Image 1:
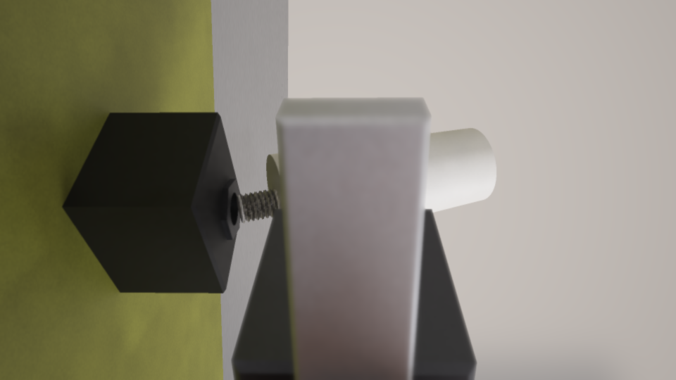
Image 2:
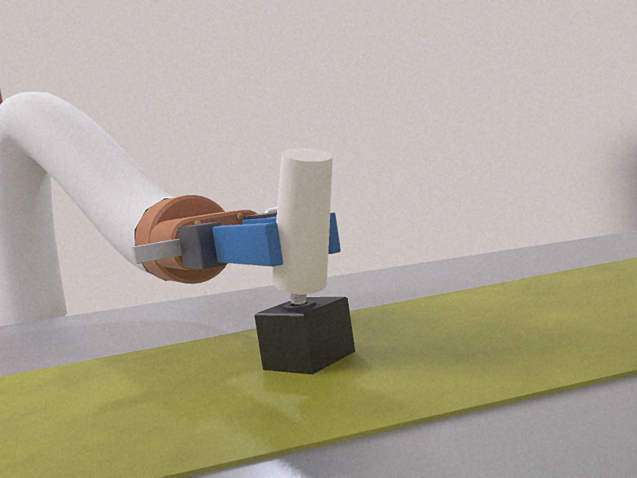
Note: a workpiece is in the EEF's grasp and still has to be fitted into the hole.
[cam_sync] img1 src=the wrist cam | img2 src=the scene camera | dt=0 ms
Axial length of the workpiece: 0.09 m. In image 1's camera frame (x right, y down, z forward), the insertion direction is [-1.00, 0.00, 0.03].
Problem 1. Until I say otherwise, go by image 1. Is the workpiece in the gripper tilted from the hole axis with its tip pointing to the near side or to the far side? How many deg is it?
near side, 18°
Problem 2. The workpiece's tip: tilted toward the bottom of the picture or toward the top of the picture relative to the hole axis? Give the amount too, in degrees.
down, 11°
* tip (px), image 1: (239, 209)
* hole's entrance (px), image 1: (234, 208)
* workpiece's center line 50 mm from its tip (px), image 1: (378, 182)
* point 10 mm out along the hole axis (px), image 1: (264, 209)
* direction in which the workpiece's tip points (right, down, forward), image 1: [-0.94, 0.18, -0.28]
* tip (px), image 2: (298, 300)
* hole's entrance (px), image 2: (298, 303)
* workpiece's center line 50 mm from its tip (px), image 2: (303, 222)
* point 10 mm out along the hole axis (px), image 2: (296, 287)
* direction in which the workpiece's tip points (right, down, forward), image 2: [-0.07, 0.92, 0.38]
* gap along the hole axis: 2 mm
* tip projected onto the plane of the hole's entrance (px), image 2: (298, 303)
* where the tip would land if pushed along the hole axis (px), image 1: (234, 209)
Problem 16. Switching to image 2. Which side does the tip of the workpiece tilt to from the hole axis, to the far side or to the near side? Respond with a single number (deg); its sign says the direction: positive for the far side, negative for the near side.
18
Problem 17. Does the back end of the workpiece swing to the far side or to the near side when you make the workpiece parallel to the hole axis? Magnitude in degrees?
far side, 18°
